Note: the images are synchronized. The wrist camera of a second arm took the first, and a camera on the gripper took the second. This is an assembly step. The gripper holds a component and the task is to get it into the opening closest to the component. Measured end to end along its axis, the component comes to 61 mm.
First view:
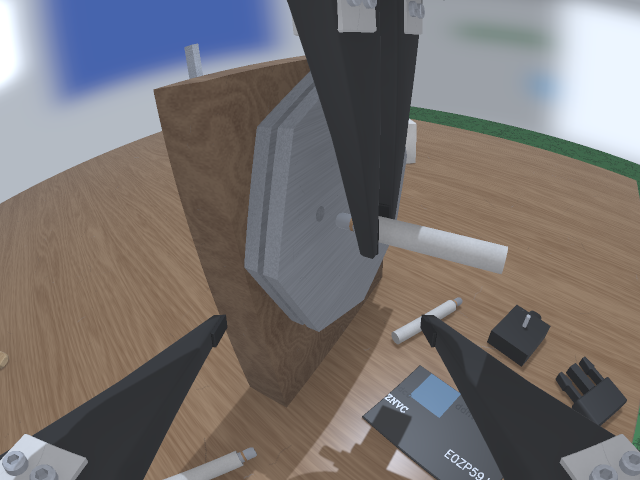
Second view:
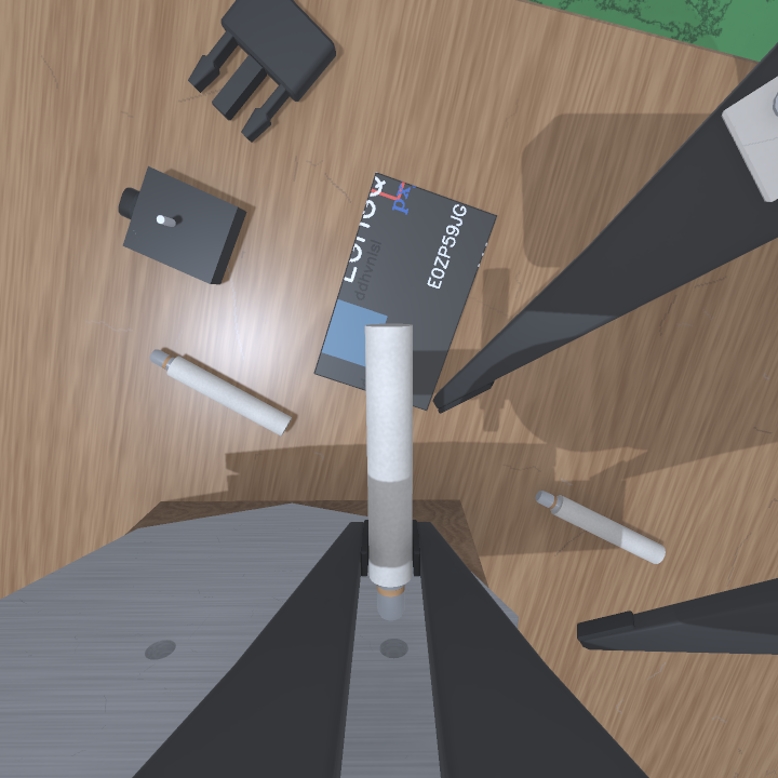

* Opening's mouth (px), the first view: [320, 213]
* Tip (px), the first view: [338, 219]
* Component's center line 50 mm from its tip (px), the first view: [472, 252]
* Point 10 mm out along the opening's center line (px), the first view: [343, 219]
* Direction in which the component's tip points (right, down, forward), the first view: [-0.85, -0.23, 0.47]
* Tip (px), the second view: [391, 613]
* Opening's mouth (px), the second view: [393, 648]
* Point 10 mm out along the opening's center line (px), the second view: [393, 606]
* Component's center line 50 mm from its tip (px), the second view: [389, 383]
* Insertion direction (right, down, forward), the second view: [0.01, 0.98, 0.21]
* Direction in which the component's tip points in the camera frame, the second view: [0.01, 0.98, 0.21]
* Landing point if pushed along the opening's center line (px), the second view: [391, 645]
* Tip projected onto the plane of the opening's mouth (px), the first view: [321, 215]
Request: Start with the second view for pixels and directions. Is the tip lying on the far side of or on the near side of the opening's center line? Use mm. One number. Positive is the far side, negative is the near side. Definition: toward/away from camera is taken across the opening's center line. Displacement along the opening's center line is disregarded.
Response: 1.0
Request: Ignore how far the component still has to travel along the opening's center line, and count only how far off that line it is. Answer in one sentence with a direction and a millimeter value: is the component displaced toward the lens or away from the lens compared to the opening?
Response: It is displaced 1.0 mm away from the lens.
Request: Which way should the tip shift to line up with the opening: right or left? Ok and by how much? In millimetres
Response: Right, 0.6 mm
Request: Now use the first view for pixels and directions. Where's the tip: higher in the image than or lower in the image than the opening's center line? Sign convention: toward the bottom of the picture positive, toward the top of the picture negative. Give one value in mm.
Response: 0.5
